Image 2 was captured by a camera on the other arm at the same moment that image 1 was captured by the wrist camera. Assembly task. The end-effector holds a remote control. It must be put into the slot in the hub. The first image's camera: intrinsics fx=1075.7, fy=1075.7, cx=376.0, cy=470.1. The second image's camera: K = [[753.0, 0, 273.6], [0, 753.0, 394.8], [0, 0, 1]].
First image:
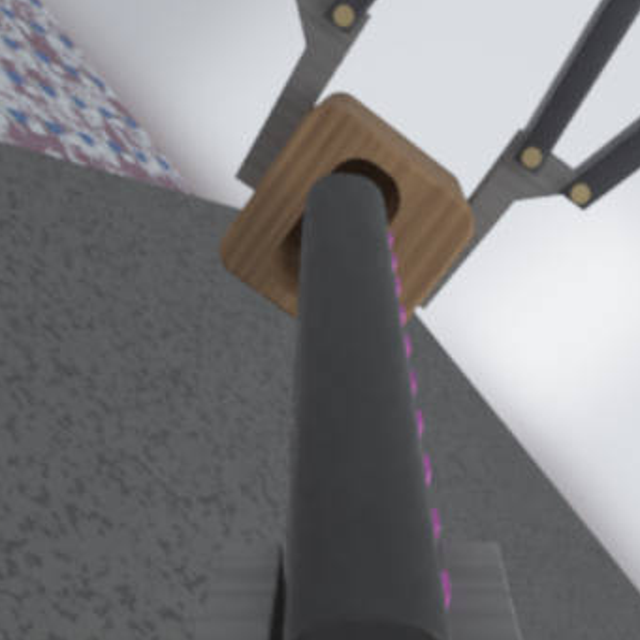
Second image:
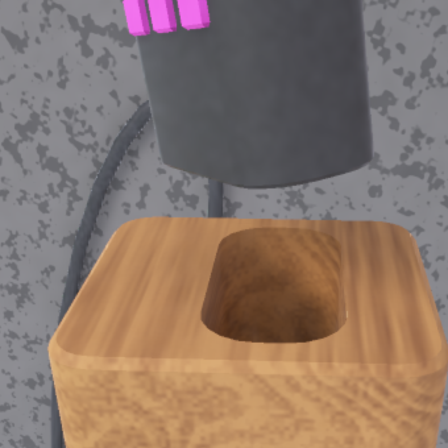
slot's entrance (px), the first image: [335, 233]
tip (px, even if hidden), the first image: [339, 252]
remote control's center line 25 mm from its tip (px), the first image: [341, 299]
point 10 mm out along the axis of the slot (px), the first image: [333, 241]
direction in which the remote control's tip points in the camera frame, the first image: [-0.04, -0.53, 0.85]
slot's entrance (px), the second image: [277, 276]
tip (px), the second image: [258, 161]
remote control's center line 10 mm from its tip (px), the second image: [244, 69]
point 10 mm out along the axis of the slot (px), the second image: [277, 200]
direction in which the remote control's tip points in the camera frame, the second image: [0.14, 0.88, 0.46]
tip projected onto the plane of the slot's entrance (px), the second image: [259, 275]
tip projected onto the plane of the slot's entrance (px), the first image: [343, 240]
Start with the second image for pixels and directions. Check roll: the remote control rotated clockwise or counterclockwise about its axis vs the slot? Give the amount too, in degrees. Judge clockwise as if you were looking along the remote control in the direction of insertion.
31° counterclockwise
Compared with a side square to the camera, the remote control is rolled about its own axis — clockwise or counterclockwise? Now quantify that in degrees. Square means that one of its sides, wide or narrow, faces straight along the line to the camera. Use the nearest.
25° counterclockwise
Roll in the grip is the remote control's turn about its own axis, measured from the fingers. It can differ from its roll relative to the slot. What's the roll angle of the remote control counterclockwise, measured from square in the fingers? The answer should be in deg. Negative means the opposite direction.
-7
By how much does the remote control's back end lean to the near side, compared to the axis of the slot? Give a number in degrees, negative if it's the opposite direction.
-6
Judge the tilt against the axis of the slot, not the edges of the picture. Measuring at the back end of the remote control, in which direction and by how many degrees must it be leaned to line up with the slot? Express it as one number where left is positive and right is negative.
-8°
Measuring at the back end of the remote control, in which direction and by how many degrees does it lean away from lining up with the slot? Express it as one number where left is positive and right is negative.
+8°
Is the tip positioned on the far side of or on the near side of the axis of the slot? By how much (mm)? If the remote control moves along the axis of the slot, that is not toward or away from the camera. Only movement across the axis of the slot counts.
0 mm
